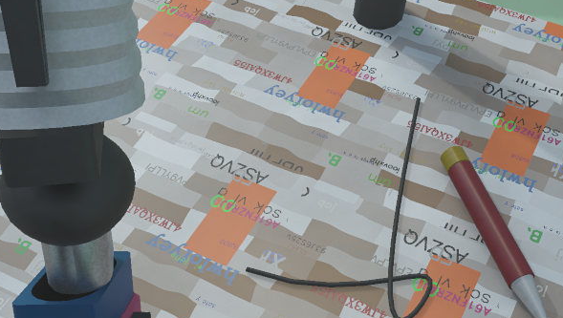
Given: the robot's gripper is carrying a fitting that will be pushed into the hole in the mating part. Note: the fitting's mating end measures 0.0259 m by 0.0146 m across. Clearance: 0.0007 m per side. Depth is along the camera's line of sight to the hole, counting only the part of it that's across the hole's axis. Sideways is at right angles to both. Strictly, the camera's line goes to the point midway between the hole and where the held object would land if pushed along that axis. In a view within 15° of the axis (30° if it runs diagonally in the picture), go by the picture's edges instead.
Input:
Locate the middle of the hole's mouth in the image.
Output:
(75, 275)
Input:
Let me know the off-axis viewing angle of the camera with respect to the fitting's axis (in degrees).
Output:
61
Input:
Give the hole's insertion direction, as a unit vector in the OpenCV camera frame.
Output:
[-0.04, 0.95, 0.31]
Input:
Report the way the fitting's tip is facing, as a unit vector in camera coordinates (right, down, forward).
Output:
[-0.04, 0.91, 0.41]
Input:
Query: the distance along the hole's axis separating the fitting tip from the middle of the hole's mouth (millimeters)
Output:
1
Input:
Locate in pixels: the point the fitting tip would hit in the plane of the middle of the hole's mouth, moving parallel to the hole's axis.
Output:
(83, 272)
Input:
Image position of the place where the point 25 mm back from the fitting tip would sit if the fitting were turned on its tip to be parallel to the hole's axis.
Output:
(72, 172)
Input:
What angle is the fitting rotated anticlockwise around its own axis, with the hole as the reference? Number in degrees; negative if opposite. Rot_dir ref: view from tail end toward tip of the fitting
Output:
14
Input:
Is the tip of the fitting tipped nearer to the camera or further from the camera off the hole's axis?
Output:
further
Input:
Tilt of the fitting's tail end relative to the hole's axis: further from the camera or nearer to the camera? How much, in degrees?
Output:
5° nearer
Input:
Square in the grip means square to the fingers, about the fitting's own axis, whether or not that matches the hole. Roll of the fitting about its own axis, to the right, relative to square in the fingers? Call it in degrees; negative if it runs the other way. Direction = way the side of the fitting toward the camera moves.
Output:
0
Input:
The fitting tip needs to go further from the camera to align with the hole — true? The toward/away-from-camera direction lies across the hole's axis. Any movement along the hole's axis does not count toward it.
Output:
no
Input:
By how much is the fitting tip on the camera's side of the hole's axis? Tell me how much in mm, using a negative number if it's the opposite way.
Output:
-1
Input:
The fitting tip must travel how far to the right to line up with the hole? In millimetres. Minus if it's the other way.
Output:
-2
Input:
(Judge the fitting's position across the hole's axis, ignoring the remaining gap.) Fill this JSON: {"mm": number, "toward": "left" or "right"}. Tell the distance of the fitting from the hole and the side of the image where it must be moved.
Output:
{"mm": 2, "toward": "left"}
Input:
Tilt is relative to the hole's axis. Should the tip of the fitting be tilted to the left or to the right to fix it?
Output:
The tip should be tilted to the left.
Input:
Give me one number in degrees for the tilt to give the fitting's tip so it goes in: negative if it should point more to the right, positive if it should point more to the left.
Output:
+2°
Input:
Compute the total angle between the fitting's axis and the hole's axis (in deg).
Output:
6
